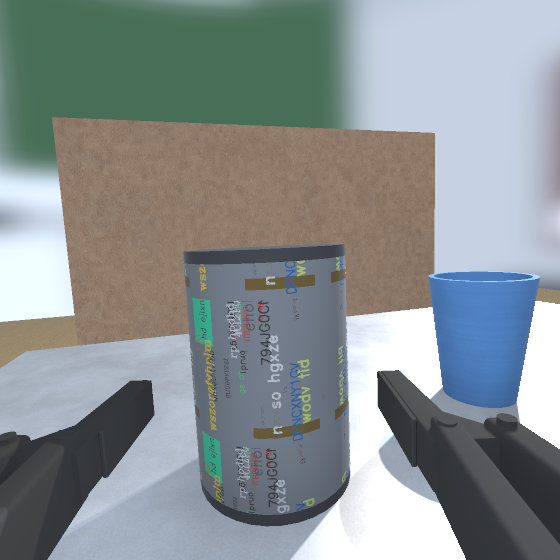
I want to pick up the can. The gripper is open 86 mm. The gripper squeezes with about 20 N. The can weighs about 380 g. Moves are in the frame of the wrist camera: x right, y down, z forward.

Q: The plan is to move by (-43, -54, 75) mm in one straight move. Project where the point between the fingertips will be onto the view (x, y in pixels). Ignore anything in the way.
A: (198, 262)

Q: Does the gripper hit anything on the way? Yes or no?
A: Yes
